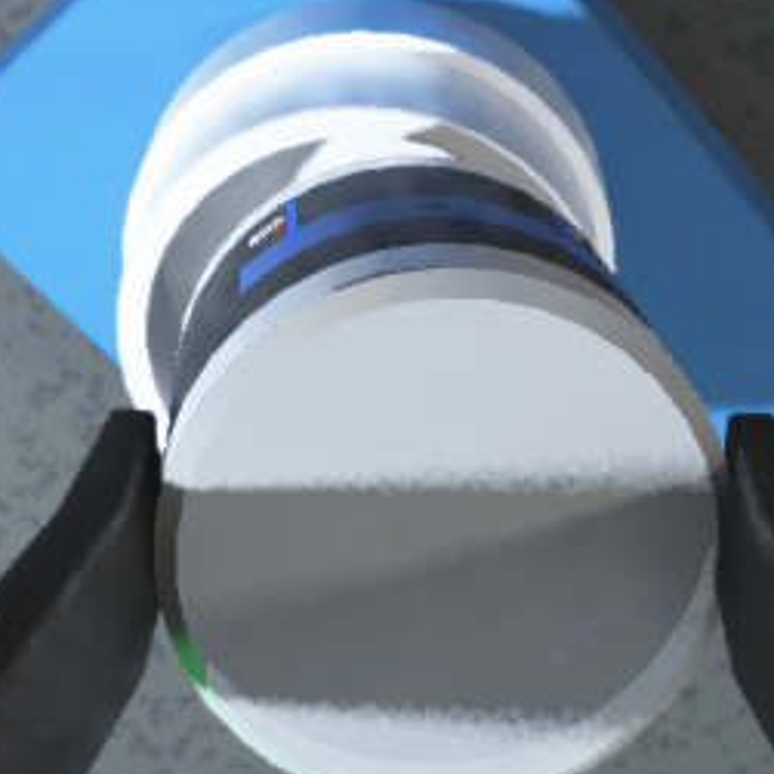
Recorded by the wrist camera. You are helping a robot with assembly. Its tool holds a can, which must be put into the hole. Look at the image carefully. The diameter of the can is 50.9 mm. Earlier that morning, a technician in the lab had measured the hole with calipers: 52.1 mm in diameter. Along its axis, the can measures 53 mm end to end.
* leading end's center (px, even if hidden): (405, 378)
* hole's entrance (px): (362, 344)
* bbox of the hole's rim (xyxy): [146, 136, 581, 528]
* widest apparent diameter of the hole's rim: 436 px
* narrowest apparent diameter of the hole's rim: 390 px
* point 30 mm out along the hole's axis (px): (351, 473)
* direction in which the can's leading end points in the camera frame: [-0.07, -0.38, 0.92]
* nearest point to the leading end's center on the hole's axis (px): (358, 401)
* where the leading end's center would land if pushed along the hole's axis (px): (407, 322)
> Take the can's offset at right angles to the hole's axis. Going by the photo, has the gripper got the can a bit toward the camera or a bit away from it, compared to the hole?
A bit toward the camera, 3 mm.
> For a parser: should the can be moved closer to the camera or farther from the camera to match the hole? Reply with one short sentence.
It should be moved farther from the camera.
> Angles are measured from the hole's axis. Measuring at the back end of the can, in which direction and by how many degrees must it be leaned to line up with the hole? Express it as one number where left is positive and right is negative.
+5°
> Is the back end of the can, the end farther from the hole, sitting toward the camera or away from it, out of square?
Toward the camera
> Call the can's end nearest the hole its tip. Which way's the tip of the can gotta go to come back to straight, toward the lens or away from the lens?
Toward
